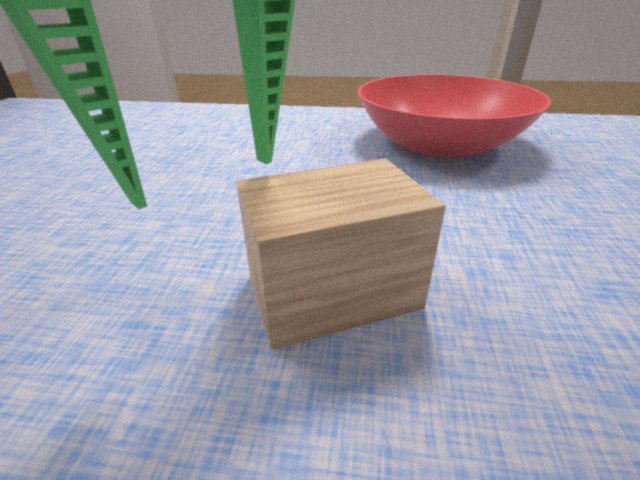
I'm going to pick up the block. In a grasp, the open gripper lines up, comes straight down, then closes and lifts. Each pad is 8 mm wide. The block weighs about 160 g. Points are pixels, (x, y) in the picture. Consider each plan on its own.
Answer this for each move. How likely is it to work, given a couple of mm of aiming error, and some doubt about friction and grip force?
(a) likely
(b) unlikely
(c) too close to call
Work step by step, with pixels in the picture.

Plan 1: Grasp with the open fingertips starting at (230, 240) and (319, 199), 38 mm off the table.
Way in: clear.
The fingers overlap it by 22 mm from their tips.
They meet a corner or a slope.
That's too steep for friction to hold.
Answer: b

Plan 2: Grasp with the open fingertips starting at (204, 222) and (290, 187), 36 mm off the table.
Way in: clear.
Between the pads: nothing. They close 9 mm to the side of it.
Answer: b
